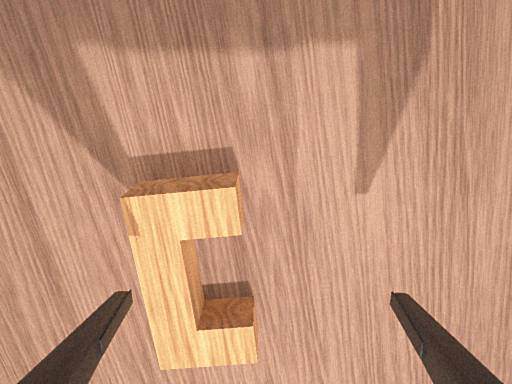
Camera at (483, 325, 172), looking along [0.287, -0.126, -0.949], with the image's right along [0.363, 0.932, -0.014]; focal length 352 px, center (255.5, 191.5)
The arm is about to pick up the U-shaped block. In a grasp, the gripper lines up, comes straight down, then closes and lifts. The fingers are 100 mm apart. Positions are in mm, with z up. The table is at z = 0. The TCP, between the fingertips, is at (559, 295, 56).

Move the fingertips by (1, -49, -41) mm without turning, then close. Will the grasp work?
Yes.
